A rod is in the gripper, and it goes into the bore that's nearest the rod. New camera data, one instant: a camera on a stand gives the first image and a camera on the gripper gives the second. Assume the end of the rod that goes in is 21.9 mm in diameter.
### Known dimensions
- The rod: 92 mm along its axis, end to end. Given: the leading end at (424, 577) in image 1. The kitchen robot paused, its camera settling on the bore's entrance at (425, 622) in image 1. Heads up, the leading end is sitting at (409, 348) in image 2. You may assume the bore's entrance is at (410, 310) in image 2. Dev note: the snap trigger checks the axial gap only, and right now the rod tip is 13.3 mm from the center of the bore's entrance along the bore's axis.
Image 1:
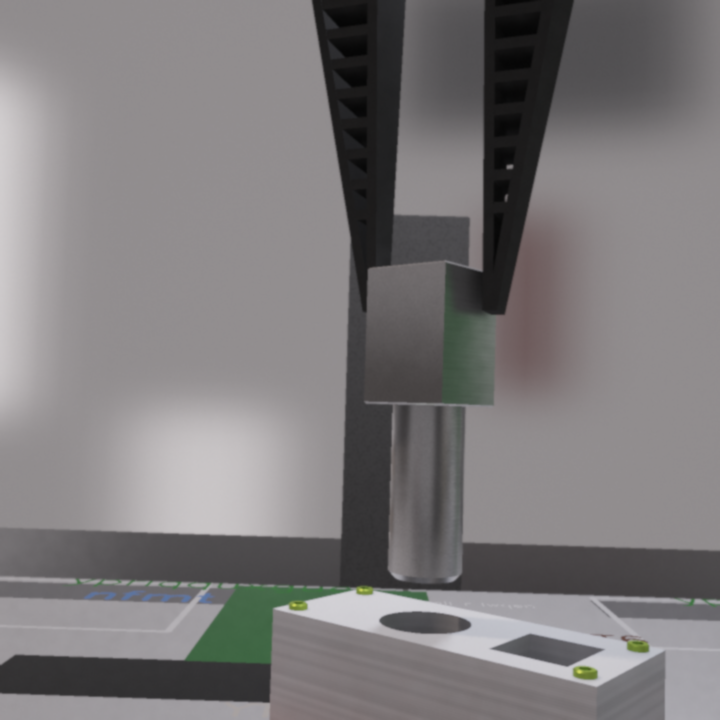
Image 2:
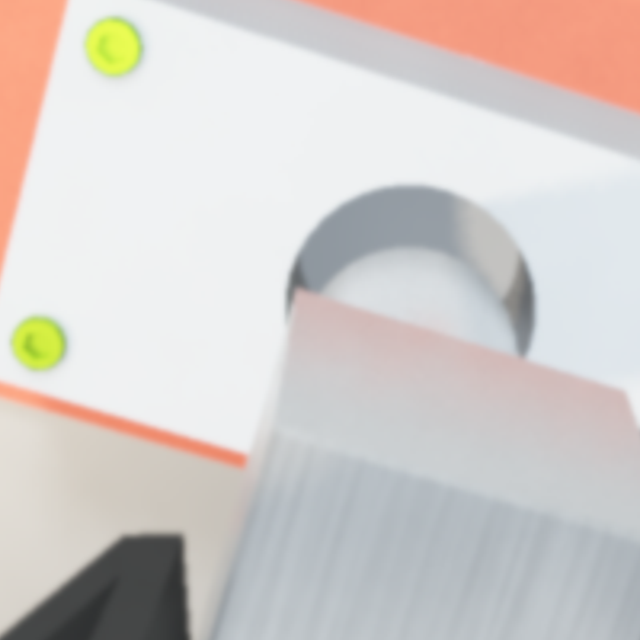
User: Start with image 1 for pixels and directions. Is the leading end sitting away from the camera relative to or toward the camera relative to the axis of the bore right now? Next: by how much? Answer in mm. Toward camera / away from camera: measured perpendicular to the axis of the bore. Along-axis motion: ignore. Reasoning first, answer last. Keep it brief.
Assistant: Image 1: leading end at (424, 577), bore at (425, 622)
Image 2: leading end at (409, 348), bore at (410, 310)
Let g be the gap along the axis, d the offset away from image 1's camera, and s the offset to the right in image 1
s ≈ -0.5 mm
In image 1 it looks 12.7 mm out along the axis: 0.97 g + 0.23 d = 12.7
In image 2 it looks 3.9 mm out along the axis: 0.22 g - 0.93 d - 0.28 s = 3.9
Solving: g = 13.3 mm, d = -0.9 mm
=> Toward, 0.9 mm

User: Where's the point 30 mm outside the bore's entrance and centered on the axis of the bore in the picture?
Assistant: (427, 520)

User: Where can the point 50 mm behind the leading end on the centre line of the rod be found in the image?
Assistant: (429, 409)

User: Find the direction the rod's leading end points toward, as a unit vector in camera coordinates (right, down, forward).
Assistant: [-0.03, 1.00, -0.05]

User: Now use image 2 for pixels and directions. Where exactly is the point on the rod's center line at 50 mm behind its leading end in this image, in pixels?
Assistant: (413, 491)

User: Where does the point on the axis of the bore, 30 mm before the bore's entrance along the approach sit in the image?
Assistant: (412, 381)

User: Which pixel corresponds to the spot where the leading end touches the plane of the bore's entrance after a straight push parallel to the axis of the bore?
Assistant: (408, 319)

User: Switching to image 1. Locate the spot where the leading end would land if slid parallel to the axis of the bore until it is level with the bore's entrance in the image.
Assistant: (423, 622)
